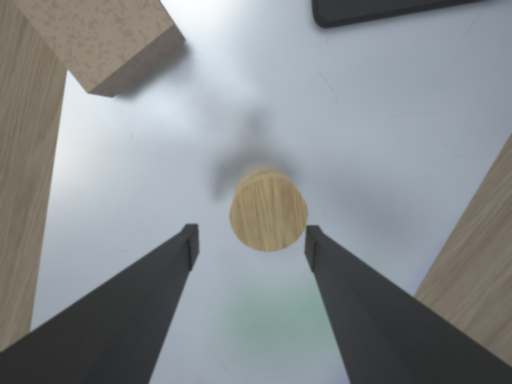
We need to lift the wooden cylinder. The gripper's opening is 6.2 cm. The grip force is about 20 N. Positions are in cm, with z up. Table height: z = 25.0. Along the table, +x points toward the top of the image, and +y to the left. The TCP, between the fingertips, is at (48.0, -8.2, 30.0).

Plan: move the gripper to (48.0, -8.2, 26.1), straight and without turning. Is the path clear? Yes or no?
No

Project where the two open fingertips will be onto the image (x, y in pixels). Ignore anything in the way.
(210, 215) and (294, 216)
